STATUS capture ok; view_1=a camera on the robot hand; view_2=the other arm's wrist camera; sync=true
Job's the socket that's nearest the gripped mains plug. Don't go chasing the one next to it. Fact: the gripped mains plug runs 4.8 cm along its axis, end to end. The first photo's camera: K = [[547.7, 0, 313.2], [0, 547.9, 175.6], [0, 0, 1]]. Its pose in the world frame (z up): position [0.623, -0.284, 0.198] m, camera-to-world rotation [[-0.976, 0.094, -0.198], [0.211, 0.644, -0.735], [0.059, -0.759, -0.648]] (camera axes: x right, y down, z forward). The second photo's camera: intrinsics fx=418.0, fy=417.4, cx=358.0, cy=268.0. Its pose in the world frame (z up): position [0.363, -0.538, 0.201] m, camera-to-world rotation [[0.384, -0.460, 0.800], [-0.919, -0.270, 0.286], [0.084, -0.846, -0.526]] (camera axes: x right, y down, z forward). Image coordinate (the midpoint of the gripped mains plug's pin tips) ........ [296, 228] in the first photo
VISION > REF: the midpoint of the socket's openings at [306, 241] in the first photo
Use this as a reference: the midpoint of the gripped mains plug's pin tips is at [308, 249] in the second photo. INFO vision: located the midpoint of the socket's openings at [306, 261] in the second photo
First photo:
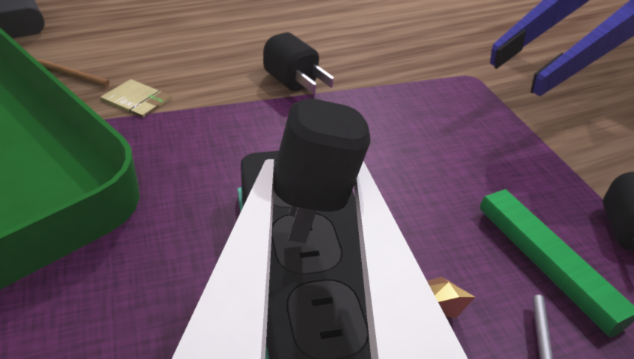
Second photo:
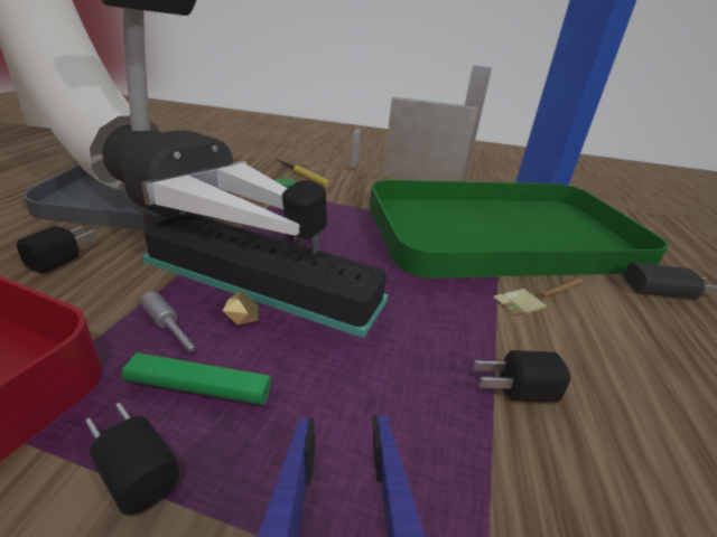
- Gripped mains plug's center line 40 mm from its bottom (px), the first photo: [325, 139]
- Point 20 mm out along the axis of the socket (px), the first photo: [308, 202]
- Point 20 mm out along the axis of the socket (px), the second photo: [306, 235]
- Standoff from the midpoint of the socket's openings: 7.7 mm
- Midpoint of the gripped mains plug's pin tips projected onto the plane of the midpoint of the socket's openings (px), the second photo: [308, 258]
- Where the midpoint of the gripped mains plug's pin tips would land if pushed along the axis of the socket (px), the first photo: [296, 243]

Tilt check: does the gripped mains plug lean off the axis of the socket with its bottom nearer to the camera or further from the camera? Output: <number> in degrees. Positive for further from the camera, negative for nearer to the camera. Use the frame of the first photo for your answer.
-3

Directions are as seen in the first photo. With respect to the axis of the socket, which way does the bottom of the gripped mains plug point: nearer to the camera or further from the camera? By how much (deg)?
Nearer, 3°

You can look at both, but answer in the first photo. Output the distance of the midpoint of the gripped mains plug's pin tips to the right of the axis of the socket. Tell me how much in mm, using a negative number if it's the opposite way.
-3.7

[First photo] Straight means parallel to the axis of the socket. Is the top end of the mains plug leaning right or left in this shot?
Right.

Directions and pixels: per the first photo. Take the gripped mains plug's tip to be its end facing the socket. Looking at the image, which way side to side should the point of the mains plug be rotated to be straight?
Right

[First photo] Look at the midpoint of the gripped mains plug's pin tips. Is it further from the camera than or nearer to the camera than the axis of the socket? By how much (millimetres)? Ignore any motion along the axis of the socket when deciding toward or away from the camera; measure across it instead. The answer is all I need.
Nearer, 1.2 mm

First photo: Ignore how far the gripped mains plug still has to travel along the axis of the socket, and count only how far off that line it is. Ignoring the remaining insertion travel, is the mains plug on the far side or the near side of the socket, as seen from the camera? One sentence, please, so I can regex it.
It is on the near side.

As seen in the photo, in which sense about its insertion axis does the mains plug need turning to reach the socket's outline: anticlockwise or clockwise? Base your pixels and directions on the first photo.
anticlockwise

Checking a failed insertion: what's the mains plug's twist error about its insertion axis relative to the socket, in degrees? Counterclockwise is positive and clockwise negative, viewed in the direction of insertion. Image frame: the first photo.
-11°
